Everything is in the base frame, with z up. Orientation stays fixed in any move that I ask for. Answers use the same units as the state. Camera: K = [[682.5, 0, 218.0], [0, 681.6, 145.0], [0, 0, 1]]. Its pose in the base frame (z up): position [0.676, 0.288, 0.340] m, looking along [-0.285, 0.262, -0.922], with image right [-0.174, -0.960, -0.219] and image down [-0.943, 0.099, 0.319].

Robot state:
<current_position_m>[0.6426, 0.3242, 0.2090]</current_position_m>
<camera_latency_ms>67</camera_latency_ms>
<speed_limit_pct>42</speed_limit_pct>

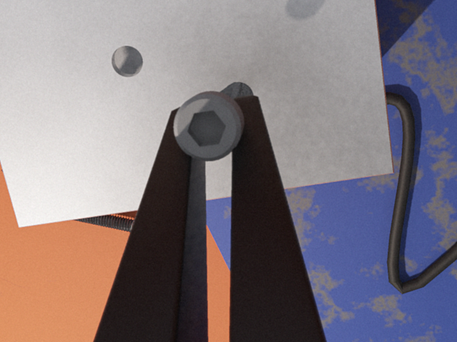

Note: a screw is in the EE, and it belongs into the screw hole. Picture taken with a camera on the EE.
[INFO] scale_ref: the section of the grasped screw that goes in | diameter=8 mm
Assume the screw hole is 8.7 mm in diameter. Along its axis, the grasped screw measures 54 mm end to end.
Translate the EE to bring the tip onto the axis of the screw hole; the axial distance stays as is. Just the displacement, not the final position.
[0.0119, 0.0290, 0.0050]
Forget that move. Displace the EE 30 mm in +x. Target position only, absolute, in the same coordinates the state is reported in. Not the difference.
[0.6726, 0.3242, 0.2090]
